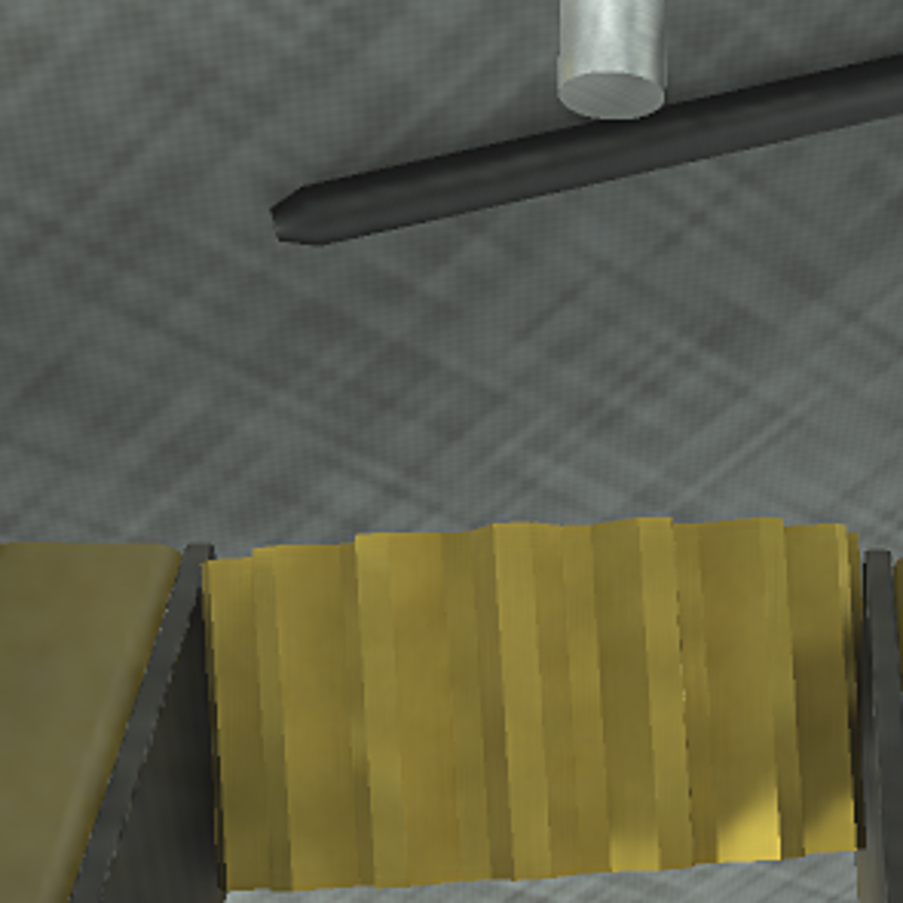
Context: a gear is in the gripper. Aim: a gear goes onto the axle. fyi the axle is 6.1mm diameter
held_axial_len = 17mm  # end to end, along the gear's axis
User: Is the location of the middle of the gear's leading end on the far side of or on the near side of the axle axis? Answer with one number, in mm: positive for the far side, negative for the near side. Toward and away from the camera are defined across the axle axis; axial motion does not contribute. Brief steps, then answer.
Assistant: Leading end at (532, 553), axle at (611, 96)
Gap along the axis ≈ 27.8 mm
Pushed straight on, it lands at (545, 83)
Its miss has a component of 9.7 px to the near side
Scale that way ≈ 7.97 px/mm
Offset = 9.7 / 7.97 = 1.2 mm
Final answer: -1.2
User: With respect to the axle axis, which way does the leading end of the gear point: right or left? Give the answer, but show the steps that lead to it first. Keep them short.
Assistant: Leading end at (532, 553)
10 mm back along its center line: (543, 737)
If it were straight, that would be at (527, 733)
The difference has a component of 15.9 px right
At about 18.67 px/mm, that's 15.9 / 18.67 = 0.9 mm
Its tail end leans asin(0.9 / 10) = 5° that way, so its leading end points left
Final answer: left
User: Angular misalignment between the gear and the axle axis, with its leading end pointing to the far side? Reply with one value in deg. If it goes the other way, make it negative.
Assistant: -11
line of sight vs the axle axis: 64°
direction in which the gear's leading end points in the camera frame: [-0.06, -1.00, 0.03]
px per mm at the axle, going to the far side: 7.9
